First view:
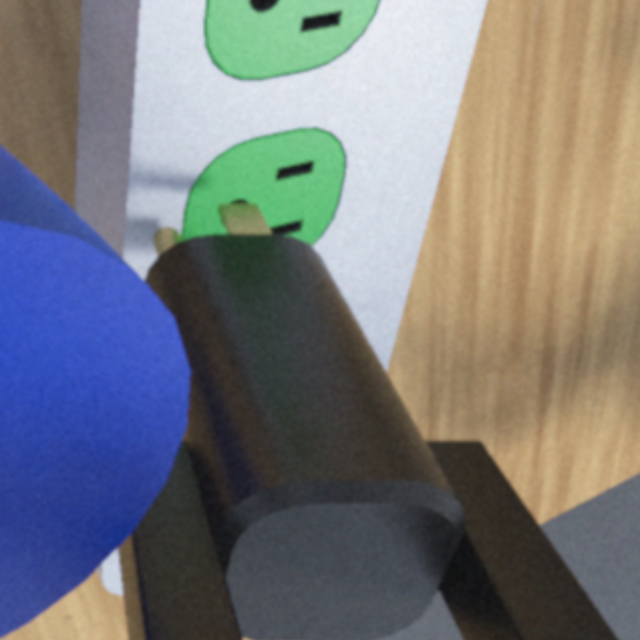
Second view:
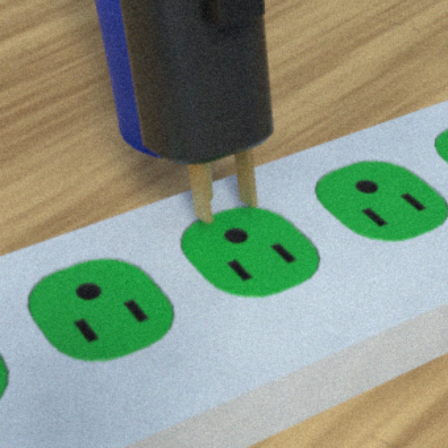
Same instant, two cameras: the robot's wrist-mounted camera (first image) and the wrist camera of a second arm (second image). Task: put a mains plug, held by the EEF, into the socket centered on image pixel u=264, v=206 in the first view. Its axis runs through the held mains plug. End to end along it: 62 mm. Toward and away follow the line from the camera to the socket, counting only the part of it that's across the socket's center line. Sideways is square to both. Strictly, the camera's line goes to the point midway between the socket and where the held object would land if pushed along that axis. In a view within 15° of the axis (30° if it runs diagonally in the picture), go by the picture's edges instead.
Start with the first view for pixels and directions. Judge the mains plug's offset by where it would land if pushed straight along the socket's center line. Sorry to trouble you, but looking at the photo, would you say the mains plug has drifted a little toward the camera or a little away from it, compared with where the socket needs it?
toward
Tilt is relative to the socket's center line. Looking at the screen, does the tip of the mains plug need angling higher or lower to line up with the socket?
Lower
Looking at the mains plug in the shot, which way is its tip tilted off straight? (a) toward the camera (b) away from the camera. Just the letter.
b
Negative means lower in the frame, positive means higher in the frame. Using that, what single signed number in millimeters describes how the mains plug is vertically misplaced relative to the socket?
-11.4 mm
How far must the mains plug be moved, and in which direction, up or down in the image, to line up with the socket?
11.4 mm up
